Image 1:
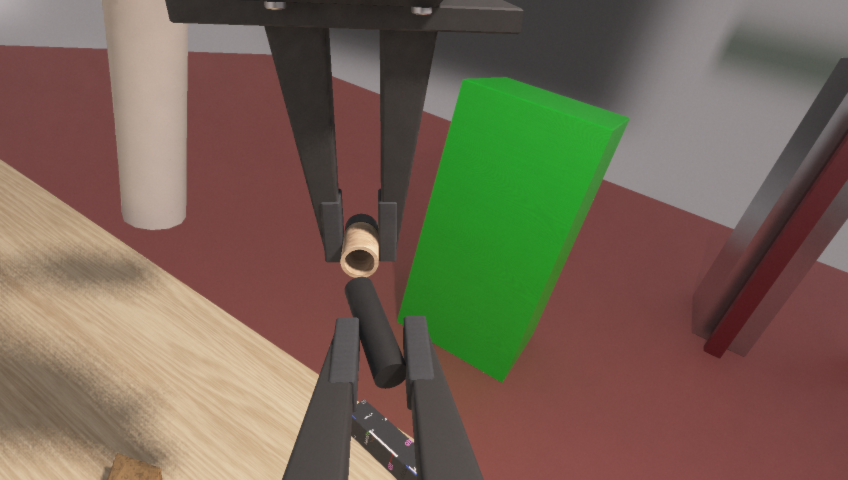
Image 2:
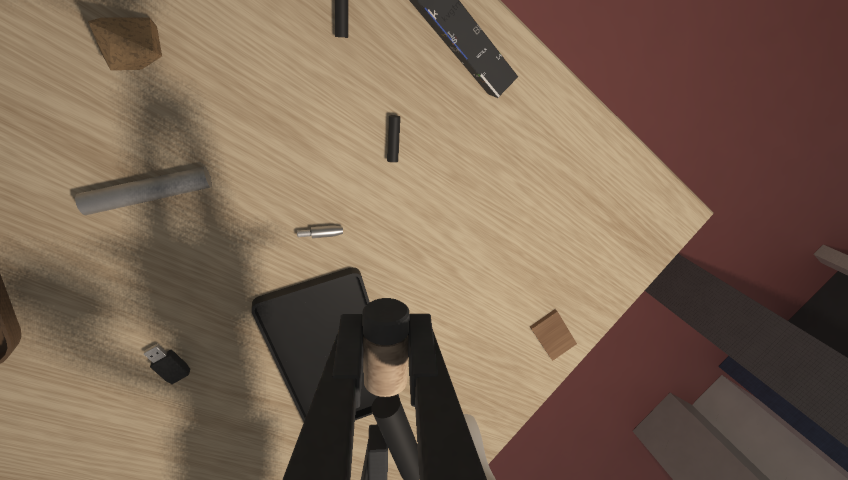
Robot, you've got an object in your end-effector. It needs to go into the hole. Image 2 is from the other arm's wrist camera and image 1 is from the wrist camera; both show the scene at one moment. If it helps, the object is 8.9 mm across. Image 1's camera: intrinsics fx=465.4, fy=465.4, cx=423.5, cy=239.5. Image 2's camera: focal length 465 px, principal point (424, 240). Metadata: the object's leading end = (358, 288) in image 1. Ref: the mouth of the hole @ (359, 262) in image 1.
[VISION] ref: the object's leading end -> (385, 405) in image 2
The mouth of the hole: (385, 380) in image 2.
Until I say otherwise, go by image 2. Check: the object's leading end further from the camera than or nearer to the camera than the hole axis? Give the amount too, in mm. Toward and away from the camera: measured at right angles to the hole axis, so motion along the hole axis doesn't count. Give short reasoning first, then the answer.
Image 2: tip at (385, 405), hole at (385, 380)
Image 1: tip at (358, 288), hole at (359, 262)
Let g be the gap along the axis, d the offset away from image 2's camera, and s the offset to the right in image 2
s ≈ 0.1 mm
In image 2 it looks 6.9 mm out along the axis: 0.73 g - 0.68 d = 6.9
In image 1 it looks 7.8 mm out along the axis: 0.53 g + 0.84 d - 0.07 s = 7.8
Solving: g = 11.4 mm, d = 2.1 mm
Final answer: Further, 2.1 mm

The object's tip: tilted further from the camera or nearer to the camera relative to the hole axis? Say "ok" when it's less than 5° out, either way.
Nearer

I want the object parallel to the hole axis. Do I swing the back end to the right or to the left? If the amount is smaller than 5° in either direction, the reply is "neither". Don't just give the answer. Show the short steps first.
Tip at (385, 405)
30 mm back along its center line: (409, 461)
If it were straight, that would be at (385, 473)
The difference has a component of 24.5 px to the right
At about 3.06 px/mm, that's 24.5 / 3.06 = 8.0 mm
Its back end leans asin(8.0 / 30) = 15° that way, so its tip points to the left
Final answer: Left

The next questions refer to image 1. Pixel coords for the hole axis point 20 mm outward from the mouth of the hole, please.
(357, 299)

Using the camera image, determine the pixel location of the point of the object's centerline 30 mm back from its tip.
(386, 363)

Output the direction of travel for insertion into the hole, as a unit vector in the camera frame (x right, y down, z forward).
[-0.09, -0.49, 0.87]

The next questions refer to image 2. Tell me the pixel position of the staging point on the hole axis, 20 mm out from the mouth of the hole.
(385, 431)

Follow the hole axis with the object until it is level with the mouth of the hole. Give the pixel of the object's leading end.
(386, 375)

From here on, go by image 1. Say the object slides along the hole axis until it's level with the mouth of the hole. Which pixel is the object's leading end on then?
(360, 267)
